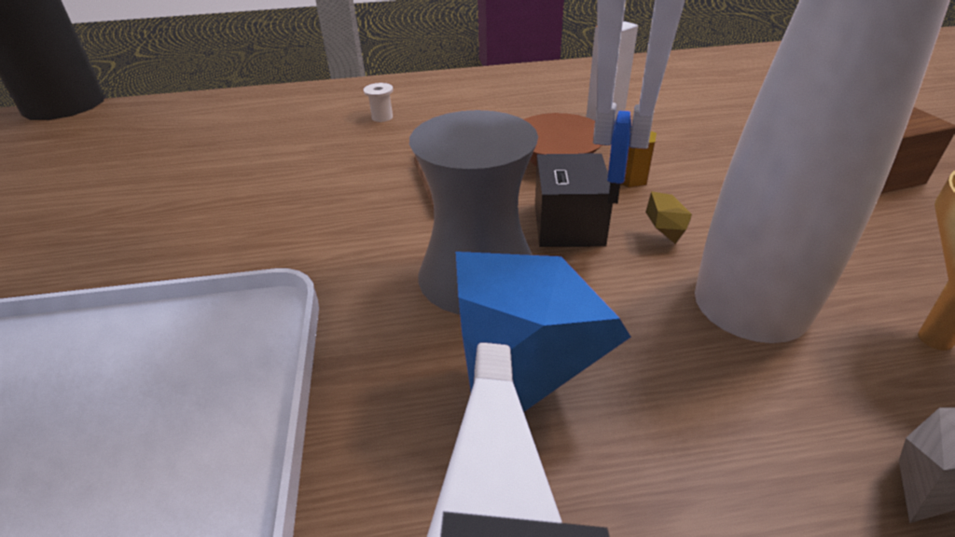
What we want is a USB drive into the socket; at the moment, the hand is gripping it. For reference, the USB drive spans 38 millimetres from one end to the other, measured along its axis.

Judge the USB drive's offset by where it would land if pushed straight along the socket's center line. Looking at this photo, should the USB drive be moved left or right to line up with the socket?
It should be moved left.
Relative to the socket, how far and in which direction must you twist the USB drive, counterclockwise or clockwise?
Twist it 13.8° counterclockwise.
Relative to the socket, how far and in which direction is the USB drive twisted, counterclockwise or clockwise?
It's twisted 13.8° clockwise.
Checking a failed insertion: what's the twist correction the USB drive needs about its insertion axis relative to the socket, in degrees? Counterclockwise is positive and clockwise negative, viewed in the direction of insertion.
13.8°
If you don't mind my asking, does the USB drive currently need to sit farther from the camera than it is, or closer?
farther
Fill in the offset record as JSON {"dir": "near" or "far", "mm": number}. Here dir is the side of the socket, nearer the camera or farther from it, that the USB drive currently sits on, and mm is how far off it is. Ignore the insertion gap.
{"dir": "near", "mm": 17.4}
